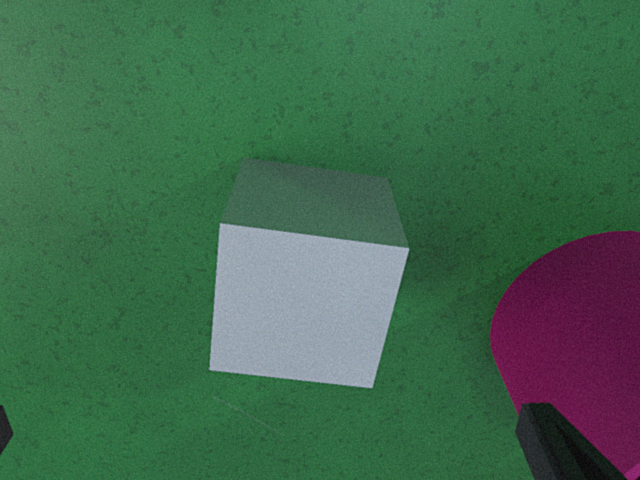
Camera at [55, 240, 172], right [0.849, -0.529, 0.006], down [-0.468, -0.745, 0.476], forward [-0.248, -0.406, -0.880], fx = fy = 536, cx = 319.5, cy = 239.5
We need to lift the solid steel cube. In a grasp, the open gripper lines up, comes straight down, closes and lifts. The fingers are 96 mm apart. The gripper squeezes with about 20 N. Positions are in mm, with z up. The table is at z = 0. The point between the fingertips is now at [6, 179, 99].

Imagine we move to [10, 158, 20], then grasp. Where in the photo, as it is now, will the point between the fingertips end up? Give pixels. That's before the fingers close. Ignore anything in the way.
[332, 269]

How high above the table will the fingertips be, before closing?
20 mm

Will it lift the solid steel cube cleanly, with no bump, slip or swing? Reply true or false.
true

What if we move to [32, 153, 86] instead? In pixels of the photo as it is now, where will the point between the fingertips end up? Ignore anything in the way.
[436, 399]

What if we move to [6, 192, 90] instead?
[232, 343]

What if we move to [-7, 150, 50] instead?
[300, 367]

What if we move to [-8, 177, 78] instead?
[228, 378]

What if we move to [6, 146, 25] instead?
[340, 309]

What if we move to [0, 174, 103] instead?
[256, 461]

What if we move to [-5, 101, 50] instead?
[384, 459]
